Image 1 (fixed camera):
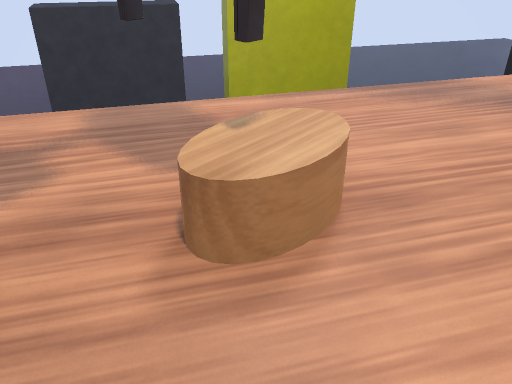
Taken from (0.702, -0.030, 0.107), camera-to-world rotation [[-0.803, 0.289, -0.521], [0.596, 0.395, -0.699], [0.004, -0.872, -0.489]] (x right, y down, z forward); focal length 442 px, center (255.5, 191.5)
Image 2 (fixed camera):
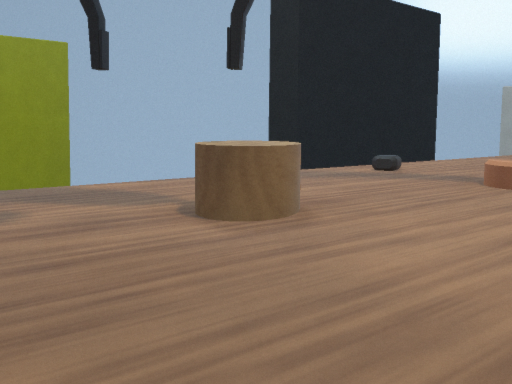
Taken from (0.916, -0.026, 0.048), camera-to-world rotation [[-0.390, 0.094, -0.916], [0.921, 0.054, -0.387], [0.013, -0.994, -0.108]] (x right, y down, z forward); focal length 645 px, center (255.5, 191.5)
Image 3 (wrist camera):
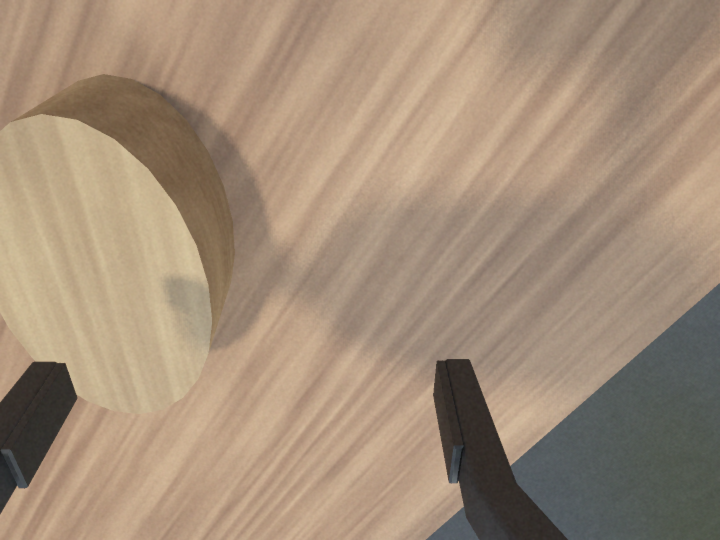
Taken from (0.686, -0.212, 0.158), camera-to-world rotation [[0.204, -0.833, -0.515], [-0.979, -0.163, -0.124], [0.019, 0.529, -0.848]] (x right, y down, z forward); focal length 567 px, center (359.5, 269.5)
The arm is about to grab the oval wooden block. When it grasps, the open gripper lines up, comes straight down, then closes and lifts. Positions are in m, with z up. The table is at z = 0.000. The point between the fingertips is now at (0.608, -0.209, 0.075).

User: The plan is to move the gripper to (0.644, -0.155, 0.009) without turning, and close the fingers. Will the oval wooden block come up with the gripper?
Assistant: No

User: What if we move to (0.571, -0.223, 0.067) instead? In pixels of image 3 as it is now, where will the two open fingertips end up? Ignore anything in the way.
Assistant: (154, 475) and (443, 472)

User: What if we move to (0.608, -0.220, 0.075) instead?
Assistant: (130, 387) and (487, 385)

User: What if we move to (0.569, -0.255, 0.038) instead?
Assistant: (293, 410) and (530, 408)

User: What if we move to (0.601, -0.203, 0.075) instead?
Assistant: (38, 400) and (392, 398)

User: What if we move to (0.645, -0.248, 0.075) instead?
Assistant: (299, 250) and (711, 249)

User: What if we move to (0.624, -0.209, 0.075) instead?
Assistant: (67, 314) and (458, 312)

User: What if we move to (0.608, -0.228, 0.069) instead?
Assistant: (177, 370) and (514, 368)

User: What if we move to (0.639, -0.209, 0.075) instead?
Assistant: (61, 242) and (484, 241)
